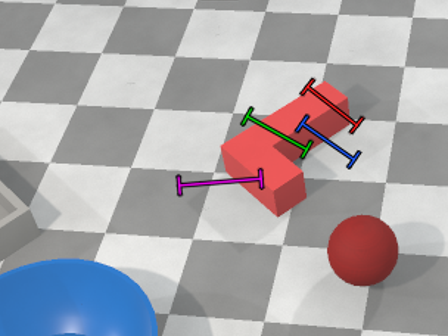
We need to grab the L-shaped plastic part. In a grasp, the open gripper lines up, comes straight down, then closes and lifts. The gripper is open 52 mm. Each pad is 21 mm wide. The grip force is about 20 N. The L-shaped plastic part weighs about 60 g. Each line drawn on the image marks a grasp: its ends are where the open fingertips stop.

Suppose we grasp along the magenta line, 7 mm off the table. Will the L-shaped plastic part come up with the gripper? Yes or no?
No
